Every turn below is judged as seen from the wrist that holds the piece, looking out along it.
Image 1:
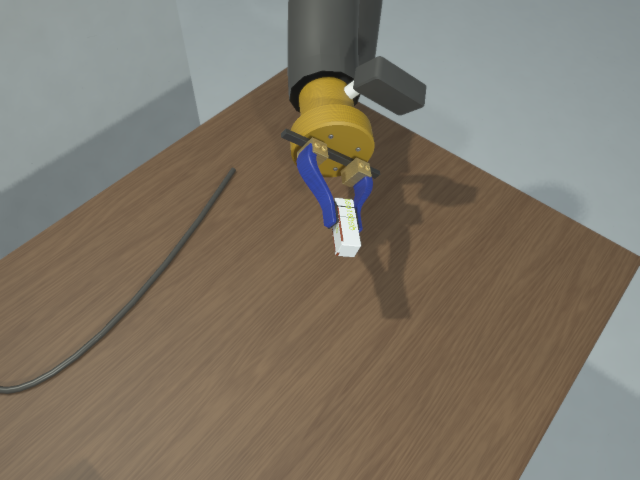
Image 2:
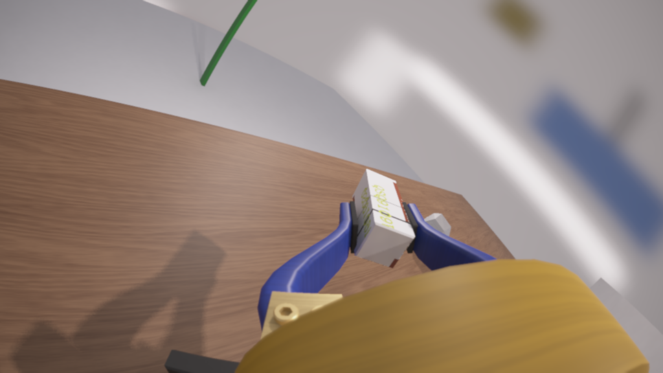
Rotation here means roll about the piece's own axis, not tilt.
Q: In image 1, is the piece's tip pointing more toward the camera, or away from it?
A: Toward

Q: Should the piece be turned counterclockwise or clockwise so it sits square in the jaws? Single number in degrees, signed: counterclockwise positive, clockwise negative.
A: 21

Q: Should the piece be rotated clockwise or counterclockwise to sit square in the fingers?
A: Counterclockwise
